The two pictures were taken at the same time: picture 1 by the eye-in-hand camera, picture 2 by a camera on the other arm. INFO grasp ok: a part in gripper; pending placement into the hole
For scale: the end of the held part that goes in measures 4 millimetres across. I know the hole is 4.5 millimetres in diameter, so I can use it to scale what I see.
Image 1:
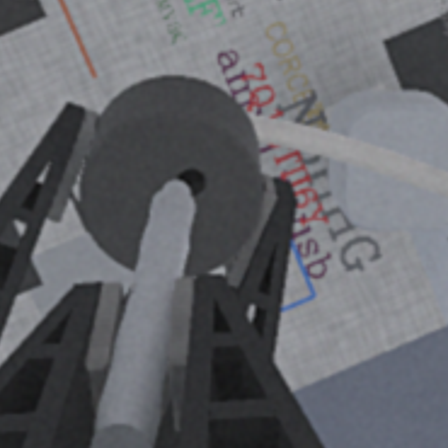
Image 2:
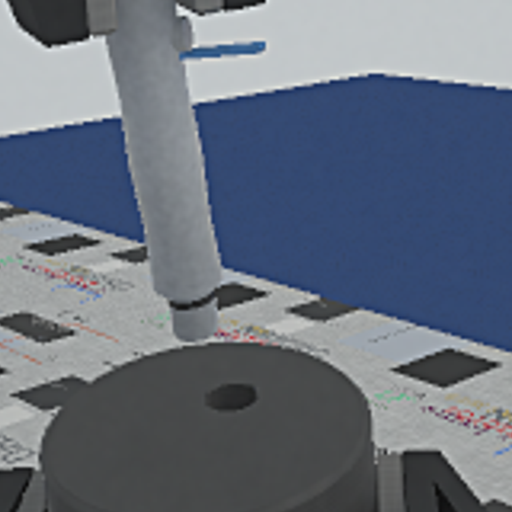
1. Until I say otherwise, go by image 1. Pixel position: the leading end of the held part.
(176, 192)
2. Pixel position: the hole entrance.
(191, 182)
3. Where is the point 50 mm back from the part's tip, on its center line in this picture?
(129, 411)
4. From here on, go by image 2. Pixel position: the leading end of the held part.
(197, 331)
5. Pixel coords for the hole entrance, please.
(231, 396)
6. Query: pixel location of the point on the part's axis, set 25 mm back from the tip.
(146, 54)
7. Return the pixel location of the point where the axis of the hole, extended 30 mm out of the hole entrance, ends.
(195, 69)
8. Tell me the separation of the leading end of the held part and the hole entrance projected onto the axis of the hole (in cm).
0.6 cm
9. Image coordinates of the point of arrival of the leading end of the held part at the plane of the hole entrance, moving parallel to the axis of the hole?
(204, 394)
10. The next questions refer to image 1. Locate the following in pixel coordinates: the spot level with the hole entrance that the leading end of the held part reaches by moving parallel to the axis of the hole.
(178, 173)
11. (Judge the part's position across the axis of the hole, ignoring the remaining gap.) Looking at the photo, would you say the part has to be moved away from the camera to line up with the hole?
Yes
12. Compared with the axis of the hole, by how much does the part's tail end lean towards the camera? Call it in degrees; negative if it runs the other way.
+2
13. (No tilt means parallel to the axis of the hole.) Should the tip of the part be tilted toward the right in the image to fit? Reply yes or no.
no
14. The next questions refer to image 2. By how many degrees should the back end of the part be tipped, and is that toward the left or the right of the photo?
3°, toward the right.
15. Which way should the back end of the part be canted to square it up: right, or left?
It should be canted right.
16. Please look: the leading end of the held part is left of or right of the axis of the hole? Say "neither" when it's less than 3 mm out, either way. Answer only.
neither
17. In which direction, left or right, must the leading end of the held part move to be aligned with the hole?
right
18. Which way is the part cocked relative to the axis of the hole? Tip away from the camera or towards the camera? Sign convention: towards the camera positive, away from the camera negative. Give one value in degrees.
+1
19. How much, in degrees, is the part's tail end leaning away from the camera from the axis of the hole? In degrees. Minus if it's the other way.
+1
